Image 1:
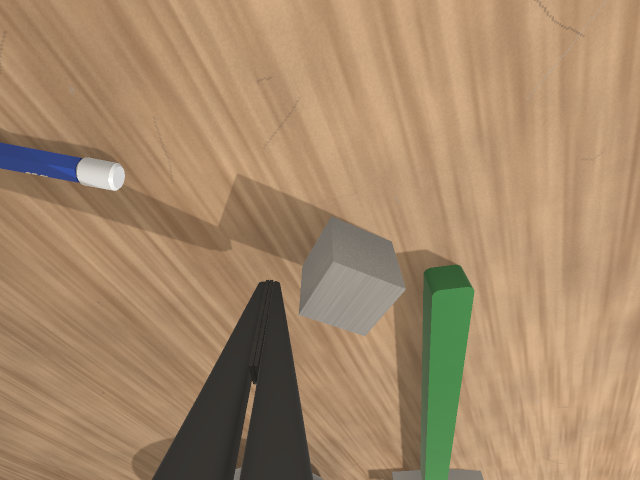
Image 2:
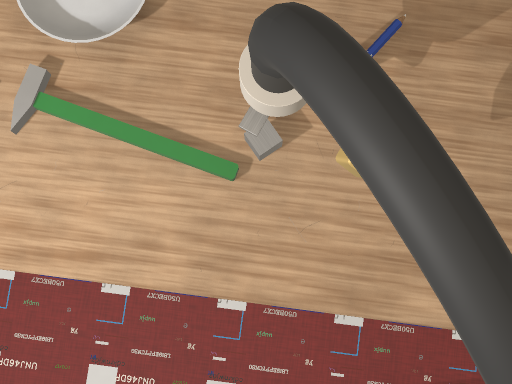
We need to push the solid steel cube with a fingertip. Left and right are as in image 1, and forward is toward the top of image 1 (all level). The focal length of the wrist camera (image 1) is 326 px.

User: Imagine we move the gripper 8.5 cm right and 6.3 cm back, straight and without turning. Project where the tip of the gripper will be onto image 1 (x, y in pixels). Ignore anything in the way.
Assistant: [439, 375]

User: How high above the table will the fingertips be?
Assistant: 1.9 cm

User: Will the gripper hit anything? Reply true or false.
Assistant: true
